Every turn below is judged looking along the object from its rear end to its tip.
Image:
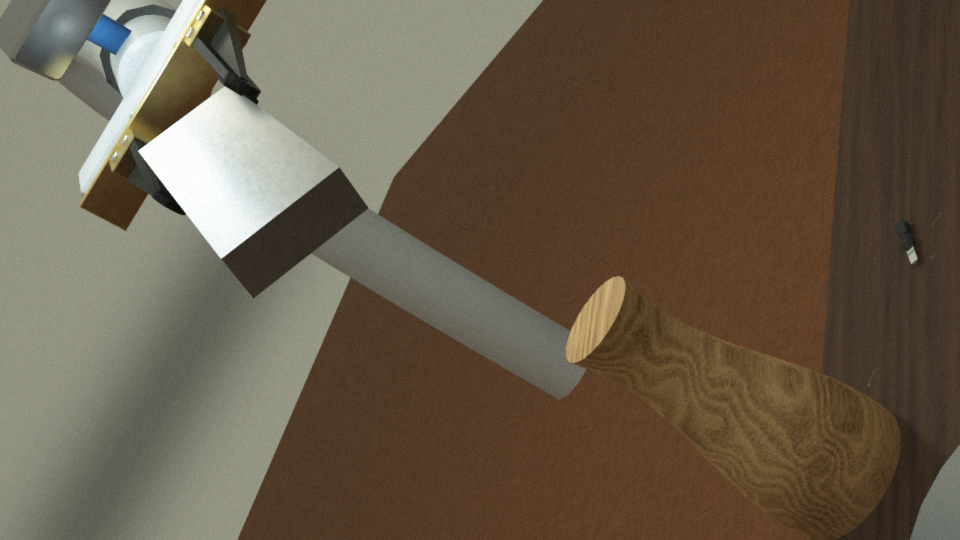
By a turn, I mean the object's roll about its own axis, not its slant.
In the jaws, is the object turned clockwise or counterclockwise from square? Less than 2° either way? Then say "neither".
Counterclockwise

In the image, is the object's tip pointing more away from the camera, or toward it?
Toward
